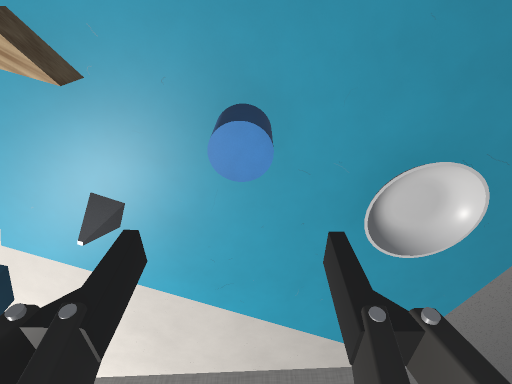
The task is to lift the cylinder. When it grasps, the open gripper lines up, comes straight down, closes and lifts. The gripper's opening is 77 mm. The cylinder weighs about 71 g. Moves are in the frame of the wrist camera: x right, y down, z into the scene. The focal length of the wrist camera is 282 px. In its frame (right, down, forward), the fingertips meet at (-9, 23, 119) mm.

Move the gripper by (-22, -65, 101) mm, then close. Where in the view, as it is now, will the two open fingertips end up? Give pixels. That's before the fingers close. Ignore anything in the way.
(167, 138) and (265, 138)

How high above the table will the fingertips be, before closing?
22 mm

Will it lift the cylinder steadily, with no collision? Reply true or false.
false
